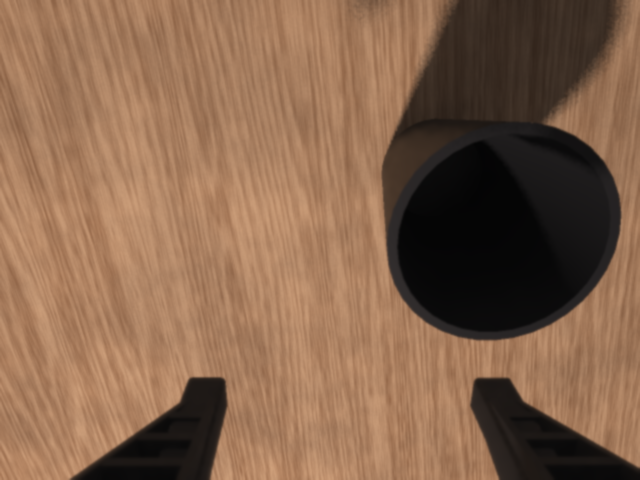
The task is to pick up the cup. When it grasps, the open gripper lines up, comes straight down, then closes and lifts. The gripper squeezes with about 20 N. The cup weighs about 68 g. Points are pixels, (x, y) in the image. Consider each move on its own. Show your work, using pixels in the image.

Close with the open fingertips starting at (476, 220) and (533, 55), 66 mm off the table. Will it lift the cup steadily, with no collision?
Way in: clear.
The fingers overlap it by 33 mm from their tips.
Width at the pads: 5 mm
Once gripped, the pads press on it about 10° from head-on.
Weight: about 68 g
Center of mass: (458, 196), 34 mm horizontally from the middle of where it's gripped
The pads can hold that.
Answer: Yes

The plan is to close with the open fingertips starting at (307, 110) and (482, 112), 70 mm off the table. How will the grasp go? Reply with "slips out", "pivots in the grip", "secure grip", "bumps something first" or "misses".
Way in: a finger hits the cup at (541, 135).
Answer: bumps something first

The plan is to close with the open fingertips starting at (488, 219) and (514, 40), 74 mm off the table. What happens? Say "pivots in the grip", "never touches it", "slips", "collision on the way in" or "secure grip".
Way in: clear.
The fingers overlap it by 25 mm from their tips.
Width at the pads: 6 mm
Once gripped, the pads press on it about 5° from head-on.
Weight: about 68 g
Center of mass: (458, 196), 35 mm horizontally from the middle of where it's gripped
The pads can hold that.
Answer: secure grip
